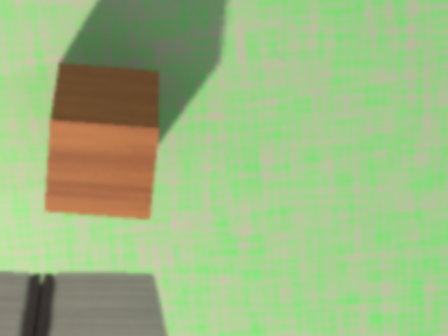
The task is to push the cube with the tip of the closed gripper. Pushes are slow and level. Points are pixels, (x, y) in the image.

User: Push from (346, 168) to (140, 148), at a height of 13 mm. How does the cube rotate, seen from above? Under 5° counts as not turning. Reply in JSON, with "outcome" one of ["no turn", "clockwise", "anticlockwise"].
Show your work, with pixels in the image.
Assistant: In the image, it goes mostly left.
The center of mass is at (103, 139). Projected to the push's height, it's at (102, 144).
The push's line passes through the center of mass.
Pushing left, through the center of mass, slides it with almost no turn.
Answer: {"outcome": "no turn"}
